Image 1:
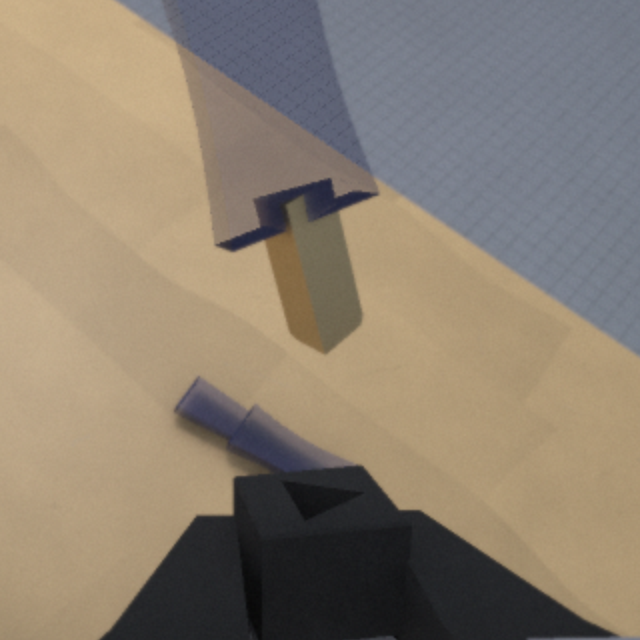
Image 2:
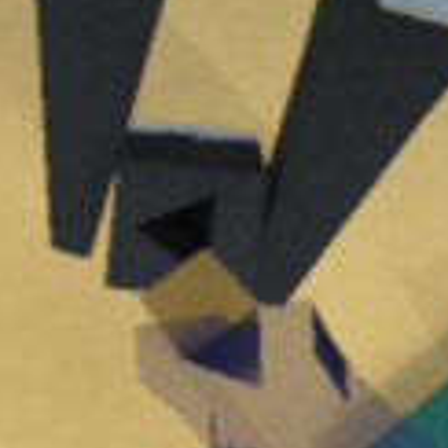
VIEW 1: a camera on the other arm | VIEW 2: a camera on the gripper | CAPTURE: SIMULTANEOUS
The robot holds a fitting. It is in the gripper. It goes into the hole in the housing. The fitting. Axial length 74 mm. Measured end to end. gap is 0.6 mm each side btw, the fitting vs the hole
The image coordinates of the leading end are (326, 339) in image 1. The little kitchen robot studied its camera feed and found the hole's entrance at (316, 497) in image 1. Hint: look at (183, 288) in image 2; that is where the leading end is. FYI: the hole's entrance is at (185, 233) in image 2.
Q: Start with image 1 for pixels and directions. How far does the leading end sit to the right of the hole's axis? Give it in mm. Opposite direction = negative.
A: +0.7
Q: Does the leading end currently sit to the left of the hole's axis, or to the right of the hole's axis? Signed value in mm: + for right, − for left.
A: +0.7
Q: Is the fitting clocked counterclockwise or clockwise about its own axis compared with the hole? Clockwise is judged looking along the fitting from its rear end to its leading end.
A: counterclockwise
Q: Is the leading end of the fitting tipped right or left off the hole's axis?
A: right
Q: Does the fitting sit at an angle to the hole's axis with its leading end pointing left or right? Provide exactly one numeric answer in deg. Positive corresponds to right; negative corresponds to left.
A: +15
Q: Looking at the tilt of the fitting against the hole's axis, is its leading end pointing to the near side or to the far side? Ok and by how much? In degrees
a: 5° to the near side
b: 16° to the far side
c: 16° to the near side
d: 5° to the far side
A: d
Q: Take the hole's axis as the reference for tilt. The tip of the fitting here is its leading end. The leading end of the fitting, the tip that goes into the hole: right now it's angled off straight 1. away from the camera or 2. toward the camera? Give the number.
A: 1
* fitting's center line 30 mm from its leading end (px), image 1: (259, 76)
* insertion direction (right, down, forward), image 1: [0.04, 0.94, 0.34]
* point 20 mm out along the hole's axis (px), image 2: (188, 289)
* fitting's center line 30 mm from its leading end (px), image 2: (280, 407)
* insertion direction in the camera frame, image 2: [0.03, -0.25, 0.97]
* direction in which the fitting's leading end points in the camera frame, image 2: [-0.24, -0.26, 0.94]
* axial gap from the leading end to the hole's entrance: 20.5 mm
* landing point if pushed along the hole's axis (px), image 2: (180, 230)
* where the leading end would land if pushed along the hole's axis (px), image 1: (322, 497)
